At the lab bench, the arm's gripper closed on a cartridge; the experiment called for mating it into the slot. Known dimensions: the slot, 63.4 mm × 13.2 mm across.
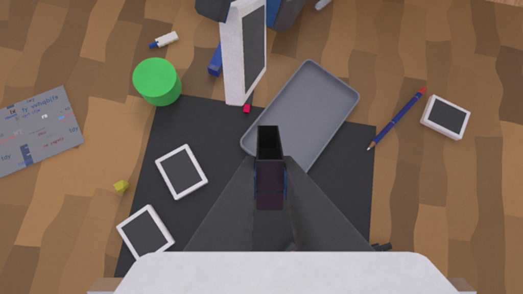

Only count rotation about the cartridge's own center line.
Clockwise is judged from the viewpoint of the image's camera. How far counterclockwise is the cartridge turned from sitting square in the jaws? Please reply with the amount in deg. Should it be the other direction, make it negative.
10
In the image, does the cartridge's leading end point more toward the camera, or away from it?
away
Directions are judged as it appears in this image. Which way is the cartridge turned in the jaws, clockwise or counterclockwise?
counterclockwise
